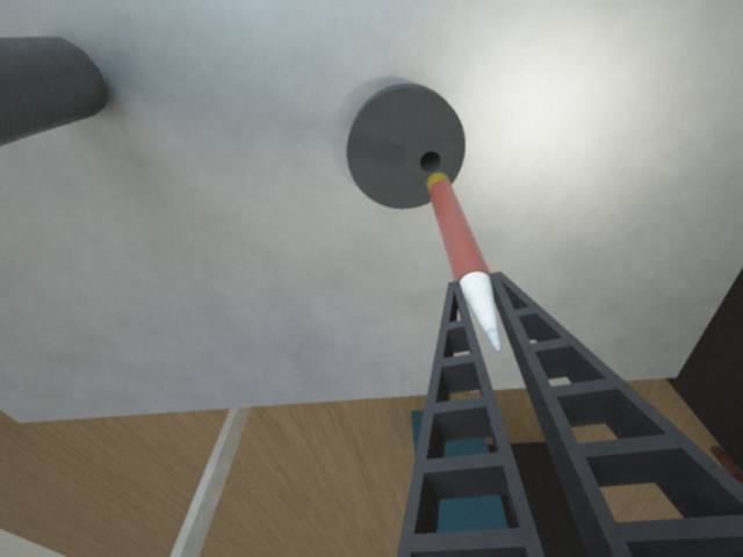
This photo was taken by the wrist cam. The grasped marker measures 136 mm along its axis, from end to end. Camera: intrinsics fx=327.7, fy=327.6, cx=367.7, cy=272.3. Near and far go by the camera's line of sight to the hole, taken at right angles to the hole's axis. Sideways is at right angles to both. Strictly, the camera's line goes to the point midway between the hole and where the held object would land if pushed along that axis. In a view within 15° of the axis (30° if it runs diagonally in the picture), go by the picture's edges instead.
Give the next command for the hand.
It's lined up and straight, so slide it straight in.
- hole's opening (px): (430, 161)
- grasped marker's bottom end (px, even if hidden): (437, 182)
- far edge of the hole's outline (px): (433, 171)
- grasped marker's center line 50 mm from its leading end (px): (451, 219)
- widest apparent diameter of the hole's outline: 22 px
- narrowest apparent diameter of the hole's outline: 19 px
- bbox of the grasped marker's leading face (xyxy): [428, 173, 447, 191]
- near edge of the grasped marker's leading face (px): (434, 174)
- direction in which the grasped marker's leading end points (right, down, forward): [0.04, -0.59, 0.80]
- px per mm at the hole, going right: 1.4

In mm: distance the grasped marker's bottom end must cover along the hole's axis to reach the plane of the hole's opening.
Can't tell exactly from this far: roughly 27 to 54 mm. A closer look would help.
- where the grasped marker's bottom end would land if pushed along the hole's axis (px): (430, 161)
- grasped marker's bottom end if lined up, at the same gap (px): (438, 182)
